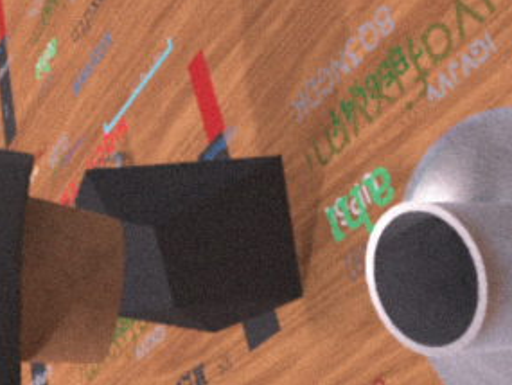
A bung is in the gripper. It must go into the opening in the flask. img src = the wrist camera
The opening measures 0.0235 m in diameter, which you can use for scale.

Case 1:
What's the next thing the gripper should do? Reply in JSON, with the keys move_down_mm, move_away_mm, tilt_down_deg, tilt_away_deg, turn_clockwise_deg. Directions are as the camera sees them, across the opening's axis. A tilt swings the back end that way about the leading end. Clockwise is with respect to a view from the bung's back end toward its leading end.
{"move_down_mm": 0.4, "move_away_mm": -0.1, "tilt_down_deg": 10, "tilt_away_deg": -21, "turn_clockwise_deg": 0}

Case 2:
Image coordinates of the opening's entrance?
(422, 277)

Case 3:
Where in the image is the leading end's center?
(108, 289)

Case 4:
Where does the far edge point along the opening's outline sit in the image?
(373, 279)

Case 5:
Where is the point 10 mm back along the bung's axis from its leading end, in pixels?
(41, 279)

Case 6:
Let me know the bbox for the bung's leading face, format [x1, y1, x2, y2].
[94, 218, 123, 362]

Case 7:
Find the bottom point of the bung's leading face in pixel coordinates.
(100, 363)

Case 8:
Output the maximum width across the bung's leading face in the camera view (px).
145

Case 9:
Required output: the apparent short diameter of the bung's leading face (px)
25

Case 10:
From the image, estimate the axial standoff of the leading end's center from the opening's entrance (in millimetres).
66.9

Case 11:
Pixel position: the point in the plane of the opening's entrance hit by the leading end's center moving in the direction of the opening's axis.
(421, 275)

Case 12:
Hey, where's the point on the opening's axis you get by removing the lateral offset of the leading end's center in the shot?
(109, 291)

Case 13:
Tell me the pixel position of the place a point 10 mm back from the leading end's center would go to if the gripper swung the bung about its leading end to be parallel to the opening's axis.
(48, 291)
